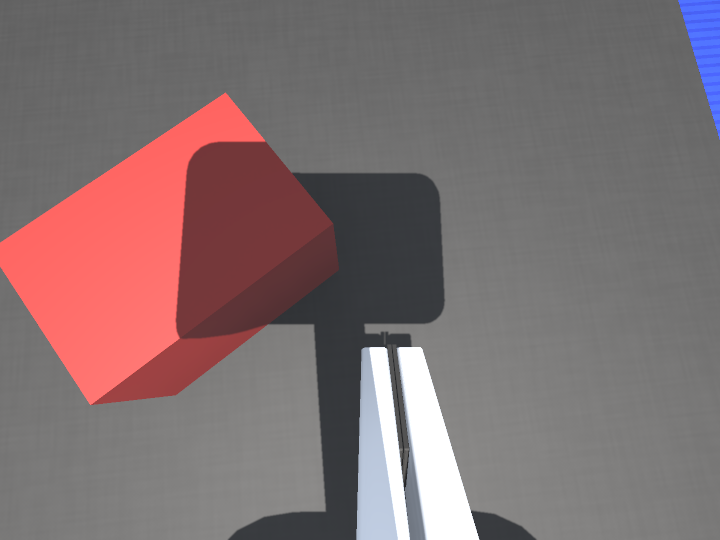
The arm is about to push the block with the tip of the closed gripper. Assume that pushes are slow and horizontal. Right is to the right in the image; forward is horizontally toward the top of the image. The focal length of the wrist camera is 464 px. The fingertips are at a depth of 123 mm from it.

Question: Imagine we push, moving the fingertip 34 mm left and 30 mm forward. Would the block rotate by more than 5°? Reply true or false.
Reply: true

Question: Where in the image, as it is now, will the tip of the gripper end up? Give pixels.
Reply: (267, 251)
